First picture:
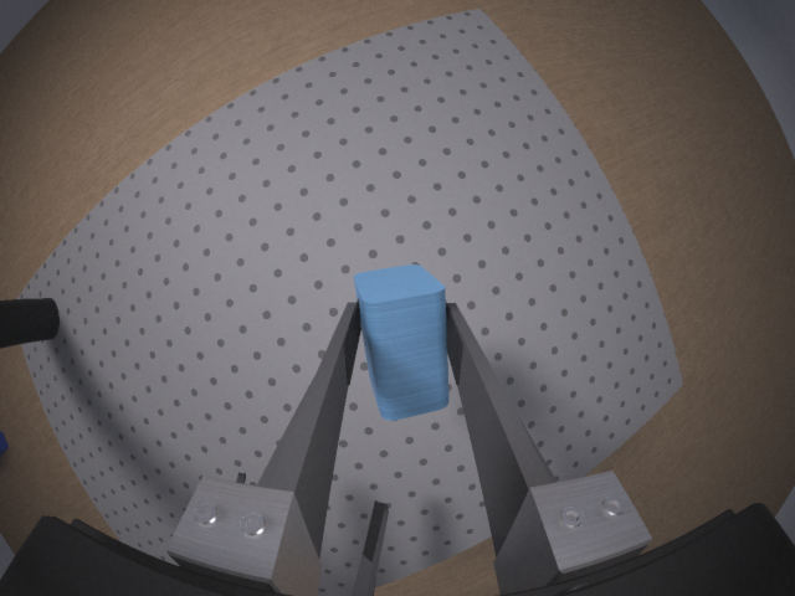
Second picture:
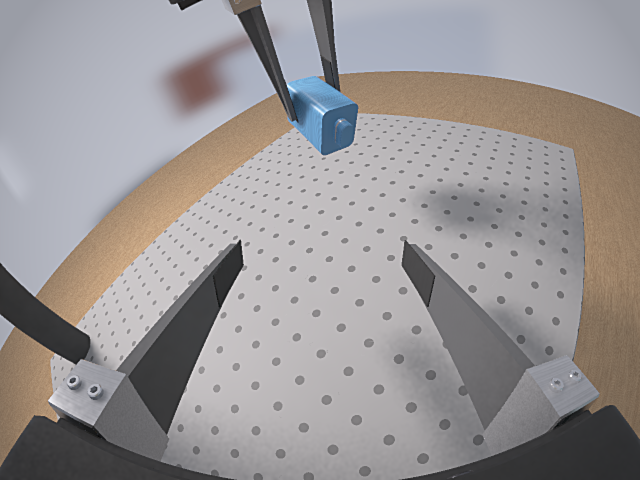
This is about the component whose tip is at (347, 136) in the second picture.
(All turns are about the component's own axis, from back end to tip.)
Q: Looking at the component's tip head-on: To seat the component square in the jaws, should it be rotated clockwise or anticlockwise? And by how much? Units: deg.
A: 12.7 degrees anticlockwise
